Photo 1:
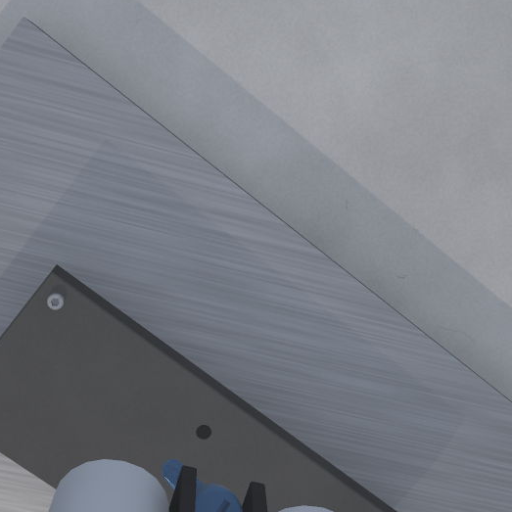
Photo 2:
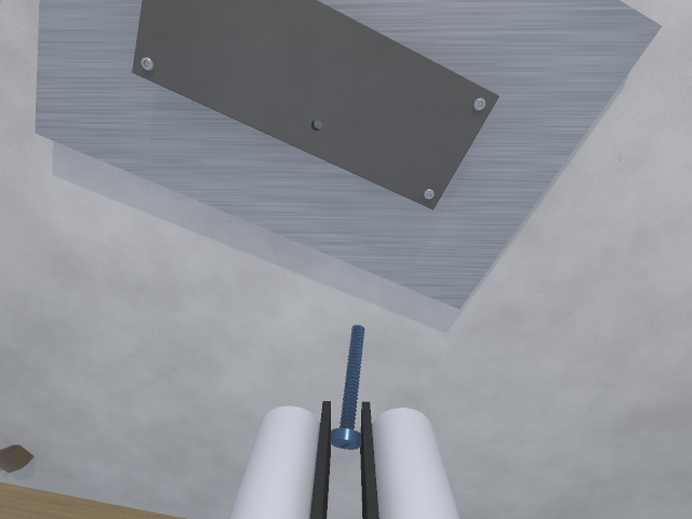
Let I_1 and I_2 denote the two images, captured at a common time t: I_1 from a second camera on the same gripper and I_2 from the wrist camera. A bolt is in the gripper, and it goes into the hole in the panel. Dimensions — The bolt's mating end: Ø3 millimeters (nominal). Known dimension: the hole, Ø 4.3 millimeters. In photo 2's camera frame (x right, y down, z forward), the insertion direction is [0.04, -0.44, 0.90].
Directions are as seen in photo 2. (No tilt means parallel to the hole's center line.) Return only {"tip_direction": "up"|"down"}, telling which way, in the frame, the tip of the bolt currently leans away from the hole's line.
{"tip_direction": "up"}
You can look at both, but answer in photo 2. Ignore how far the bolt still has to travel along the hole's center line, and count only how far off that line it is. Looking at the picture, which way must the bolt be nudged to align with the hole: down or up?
Up
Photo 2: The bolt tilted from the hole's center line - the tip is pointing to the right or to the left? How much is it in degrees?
4.7 degrees right
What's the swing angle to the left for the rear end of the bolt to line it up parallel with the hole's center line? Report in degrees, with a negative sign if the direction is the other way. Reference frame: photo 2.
-4.7
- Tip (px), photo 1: [172, 470]
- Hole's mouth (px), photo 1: [203, 432]
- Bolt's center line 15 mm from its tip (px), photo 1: [195, 496]
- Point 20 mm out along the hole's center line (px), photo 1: [207, 474]
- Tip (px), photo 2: [358, 327]
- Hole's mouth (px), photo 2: [316, 125]
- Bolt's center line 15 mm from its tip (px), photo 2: [350, 394]
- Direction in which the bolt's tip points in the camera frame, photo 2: [0.12, -0.74, 0.66]
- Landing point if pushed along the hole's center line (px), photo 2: [360, 213]
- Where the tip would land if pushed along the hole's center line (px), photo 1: [172, 293]
